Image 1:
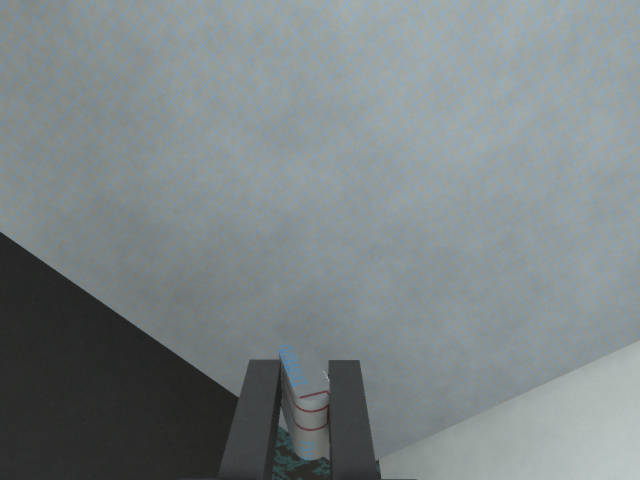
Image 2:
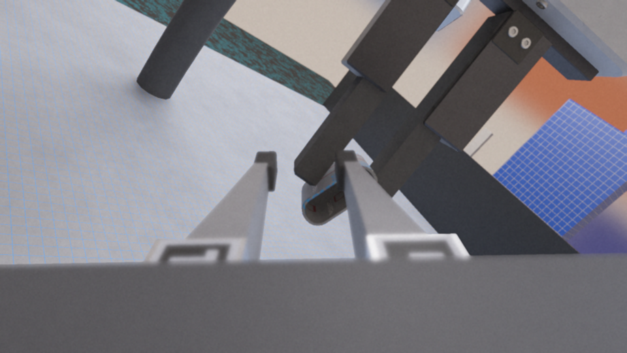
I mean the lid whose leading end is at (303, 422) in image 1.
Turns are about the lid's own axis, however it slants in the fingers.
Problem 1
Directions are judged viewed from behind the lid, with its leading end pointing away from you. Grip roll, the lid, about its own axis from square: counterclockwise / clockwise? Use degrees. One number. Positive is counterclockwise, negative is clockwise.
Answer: 19
